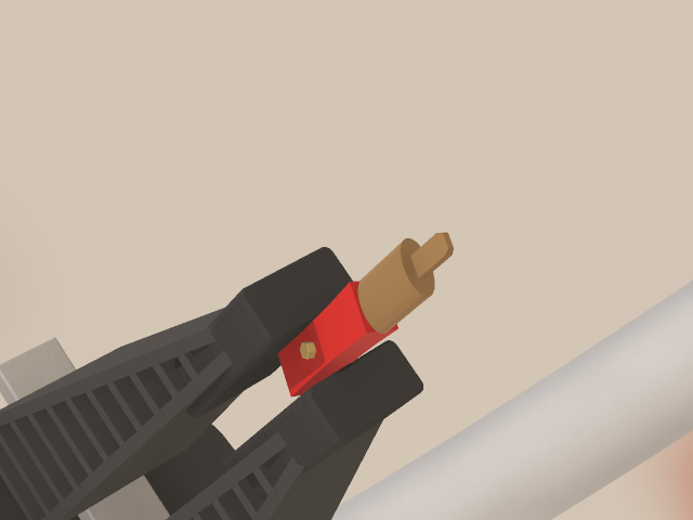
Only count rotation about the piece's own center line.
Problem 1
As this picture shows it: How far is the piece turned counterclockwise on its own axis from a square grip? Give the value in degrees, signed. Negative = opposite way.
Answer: -20

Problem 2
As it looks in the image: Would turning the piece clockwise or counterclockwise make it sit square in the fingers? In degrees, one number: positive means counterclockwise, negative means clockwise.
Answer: 20
